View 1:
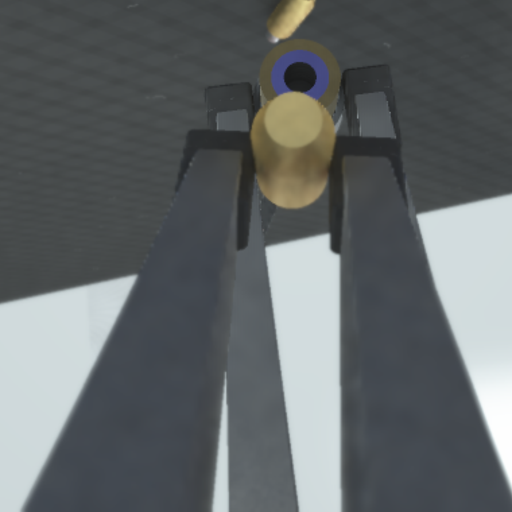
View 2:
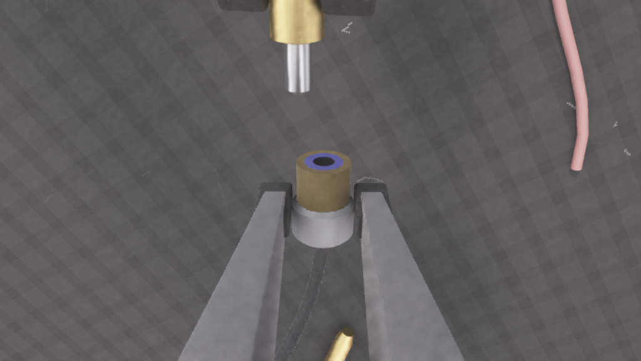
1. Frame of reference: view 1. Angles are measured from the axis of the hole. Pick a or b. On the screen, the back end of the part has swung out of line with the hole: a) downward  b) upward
a
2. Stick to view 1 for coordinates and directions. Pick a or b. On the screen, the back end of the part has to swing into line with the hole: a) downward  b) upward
b
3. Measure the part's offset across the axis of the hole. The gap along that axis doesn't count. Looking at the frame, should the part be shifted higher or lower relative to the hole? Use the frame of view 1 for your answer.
Higher
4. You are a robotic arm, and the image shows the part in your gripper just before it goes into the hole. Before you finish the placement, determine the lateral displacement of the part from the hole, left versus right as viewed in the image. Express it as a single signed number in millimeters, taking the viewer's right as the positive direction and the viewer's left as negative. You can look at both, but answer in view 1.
-1.8 mm
